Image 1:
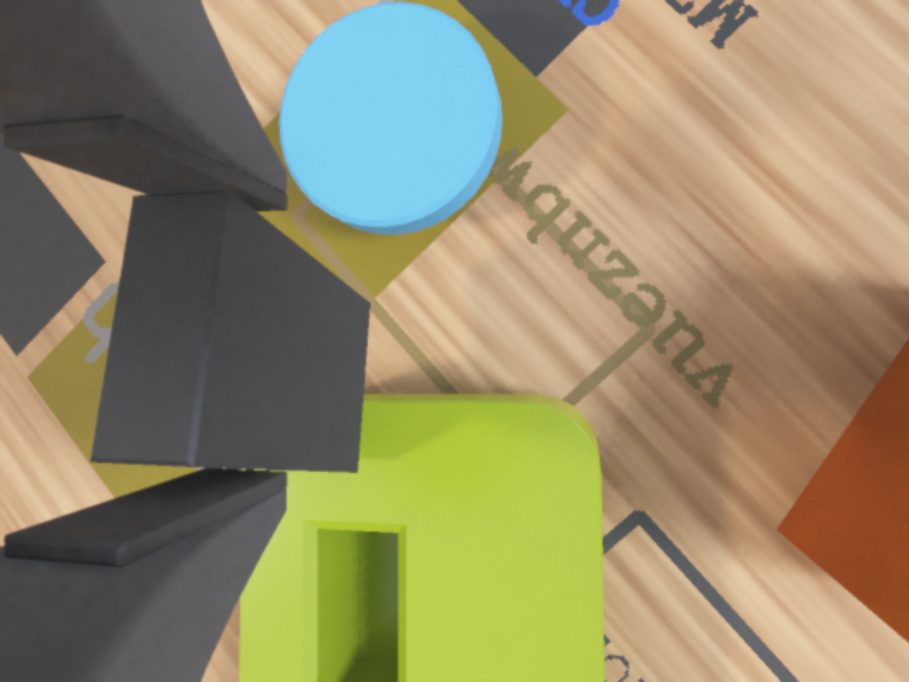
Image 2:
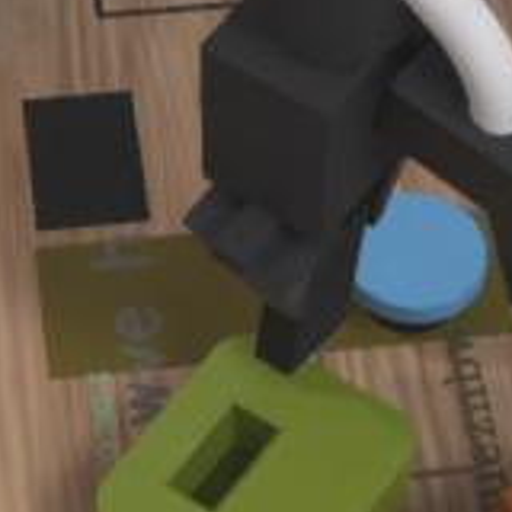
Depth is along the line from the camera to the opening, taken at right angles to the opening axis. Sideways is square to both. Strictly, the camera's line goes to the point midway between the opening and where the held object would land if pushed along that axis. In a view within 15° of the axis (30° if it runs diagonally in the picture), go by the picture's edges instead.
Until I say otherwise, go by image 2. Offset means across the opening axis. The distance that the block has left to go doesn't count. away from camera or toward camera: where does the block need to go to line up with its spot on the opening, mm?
toward camera, 38.1 mm

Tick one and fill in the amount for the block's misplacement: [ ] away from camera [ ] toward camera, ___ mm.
Away from camera, 38.1 mm

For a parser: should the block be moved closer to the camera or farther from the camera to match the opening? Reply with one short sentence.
It should be moved closer to the camera.

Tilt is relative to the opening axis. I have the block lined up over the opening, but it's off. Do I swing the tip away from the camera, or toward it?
Away from the camera.

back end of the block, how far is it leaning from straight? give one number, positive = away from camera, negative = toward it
+8.4°

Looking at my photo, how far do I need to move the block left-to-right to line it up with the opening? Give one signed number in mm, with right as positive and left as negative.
-20.3 mm

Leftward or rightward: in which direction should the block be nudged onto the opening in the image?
Leftward

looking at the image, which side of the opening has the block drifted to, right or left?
right

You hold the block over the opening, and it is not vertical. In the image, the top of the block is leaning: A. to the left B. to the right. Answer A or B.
B

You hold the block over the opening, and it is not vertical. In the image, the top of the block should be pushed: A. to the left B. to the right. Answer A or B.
A

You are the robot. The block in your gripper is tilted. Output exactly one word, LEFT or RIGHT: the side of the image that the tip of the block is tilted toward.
LEFT
